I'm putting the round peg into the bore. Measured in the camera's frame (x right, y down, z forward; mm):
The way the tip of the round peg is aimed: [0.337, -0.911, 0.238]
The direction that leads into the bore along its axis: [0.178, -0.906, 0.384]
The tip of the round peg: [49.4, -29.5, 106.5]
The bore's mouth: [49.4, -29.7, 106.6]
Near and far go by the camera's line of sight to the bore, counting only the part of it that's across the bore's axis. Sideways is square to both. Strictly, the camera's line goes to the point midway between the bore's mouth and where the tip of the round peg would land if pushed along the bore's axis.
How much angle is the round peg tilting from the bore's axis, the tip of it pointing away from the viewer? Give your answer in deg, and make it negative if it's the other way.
-4
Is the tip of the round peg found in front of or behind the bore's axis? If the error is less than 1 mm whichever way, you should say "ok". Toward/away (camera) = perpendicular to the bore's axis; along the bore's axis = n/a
ok
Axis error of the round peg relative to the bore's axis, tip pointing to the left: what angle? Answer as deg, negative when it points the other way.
-12
